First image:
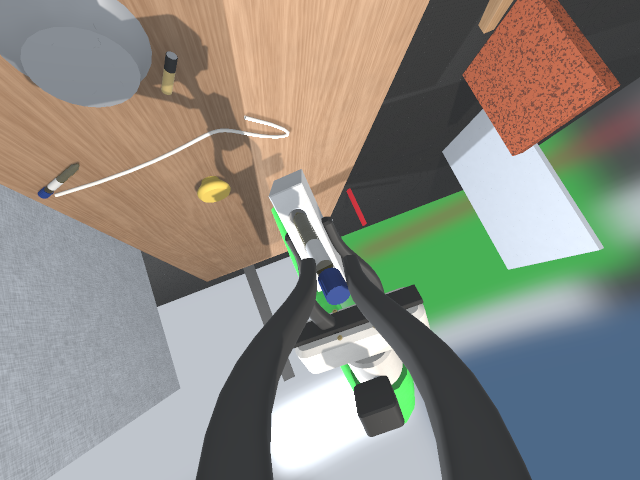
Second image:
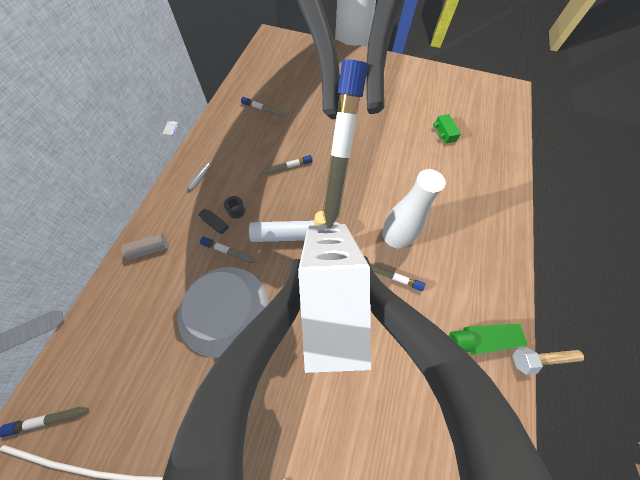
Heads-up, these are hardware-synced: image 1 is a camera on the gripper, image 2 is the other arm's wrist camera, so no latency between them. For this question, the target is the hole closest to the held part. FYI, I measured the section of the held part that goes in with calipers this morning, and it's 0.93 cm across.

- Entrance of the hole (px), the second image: (327, 230)
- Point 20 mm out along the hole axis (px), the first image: (297, 229)
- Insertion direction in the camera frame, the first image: [-0.06, -0.45, 0.89]
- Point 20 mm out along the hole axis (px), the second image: (326, 193)
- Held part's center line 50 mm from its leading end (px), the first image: (319, 257)
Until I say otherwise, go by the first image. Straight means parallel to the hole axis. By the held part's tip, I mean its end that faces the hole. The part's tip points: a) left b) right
a
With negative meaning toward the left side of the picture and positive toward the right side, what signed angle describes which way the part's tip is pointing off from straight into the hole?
-14.4°
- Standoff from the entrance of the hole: 0.0005 m
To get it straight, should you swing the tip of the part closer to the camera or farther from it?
farther
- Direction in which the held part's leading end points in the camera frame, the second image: [-0.13, 0.91, 0.40]
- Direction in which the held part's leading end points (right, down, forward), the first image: [-0.29, -0.53, 0.79]
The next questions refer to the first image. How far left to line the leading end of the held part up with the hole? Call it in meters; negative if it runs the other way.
-0.0007
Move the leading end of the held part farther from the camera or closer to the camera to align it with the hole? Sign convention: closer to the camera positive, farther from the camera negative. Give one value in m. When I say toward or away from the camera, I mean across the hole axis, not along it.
-0.0029
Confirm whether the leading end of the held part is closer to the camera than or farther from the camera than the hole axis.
Closer
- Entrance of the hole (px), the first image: (298, 217)
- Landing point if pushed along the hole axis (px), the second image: (328, 229)
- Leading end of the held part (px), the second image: (328, 228)
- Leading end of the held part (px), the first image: (297, 213)
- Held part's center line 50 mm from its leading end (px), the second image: (344, 132)
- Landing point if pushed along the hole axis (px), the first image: (297, 213)
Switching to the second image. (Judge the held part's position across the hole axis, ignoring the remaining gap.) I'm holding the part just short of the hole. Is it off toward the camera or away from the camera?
It's off away from the camera.
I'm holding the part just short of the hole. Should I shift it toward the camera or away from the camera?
I should shift it toward the camera.
